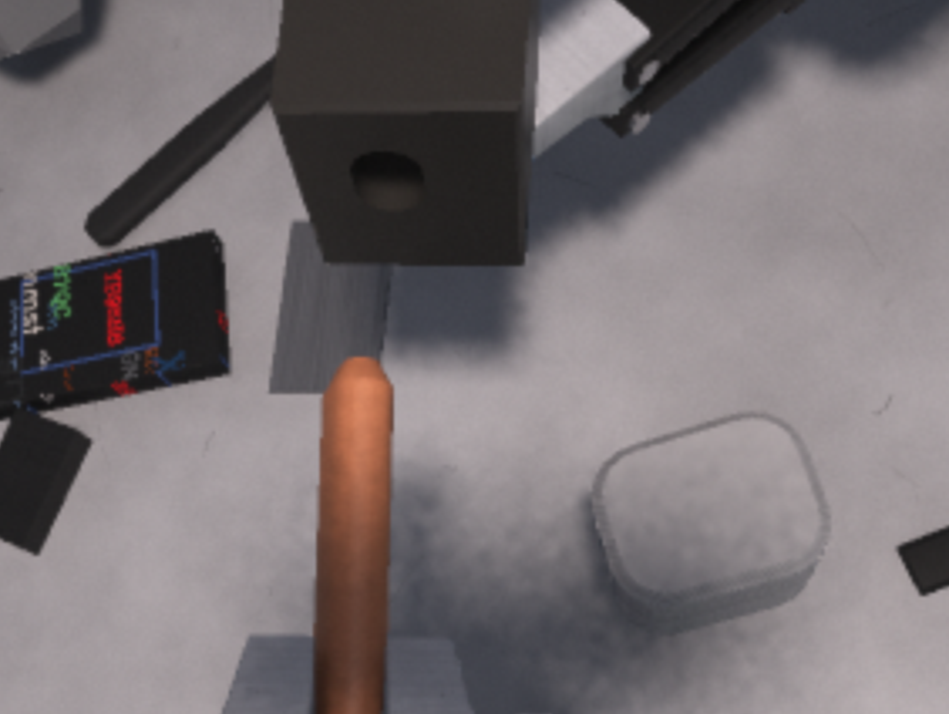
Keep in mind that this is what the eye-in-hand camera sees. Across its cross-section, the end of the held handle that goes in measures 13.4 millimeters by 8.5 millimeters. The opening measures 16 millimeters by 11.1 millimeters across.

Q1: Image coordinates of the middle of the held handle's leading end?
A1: [358, 367]
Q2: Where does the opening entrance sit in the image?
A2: [388, 181]
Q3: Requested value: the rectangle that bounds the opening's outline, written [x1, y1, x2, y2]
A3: [350, 151, 425, 210]
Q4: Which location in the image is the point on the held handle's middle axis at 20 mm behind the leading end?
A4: [354, 504]
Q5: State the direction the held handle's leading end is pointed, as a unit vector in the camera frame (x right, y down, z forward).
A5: [0.03, -0.99, 0.17]
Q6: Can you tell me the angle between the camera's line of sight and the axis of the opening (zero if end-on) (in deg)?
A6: 58
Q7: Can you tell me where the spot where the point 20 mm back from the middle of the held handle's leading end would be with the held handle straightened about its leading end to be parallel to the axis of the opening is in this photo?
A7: [344, 501]
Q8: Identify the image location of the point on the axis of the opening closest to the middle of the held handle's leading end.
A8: [367, 389]
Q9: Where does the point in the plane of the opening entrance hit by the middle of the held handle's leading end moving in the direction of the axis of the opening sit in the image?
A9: [380, 152]
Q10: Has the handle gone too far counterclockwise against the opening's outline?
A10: No
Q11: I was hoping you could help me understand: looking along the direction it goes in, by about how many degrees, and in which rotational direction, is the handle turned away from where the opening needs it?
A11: 28° clockwise
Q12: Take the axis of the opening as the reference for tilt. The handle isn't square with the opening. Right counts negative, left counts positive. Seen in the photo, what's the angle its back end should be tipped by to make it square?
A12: 4°
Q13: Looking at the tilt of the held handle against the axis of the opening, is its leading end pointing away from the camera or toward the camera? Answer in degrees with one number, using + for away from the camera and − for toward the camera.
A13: -3
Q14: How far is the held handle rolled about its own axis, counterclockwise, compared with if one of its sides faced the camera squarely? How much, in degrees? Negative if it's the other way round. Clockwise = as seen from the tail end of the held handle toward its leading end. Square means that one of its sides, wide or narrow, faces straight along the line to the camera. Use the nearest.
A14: -19
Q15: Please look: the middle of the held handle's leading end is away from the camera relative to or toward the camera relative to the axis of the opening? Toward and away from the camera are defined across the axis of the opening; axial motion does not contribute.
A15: Toward
